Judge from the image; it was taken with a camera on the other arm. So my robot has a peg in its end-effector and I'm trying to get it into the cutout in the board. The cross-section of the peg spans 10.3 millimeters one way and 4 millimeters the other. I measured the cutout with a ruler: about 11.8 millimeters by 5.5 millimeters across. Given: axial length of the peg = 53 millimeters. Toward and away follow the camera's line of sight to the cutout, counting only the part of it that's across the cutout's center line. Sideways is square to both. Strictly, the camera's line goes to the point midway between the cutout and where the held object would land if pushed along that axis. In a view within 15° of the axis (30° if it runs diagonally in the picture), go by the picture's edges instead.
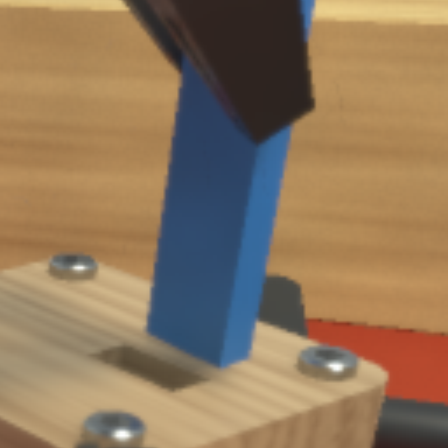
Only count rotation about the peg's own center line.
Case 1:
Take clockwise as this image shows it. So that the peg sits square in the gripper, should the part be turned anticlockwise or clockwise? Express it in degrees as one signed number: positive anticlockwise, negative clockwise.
-21
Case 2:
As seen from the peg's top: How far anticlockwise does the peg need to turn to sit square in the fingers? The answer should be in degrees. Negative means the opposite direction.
-21
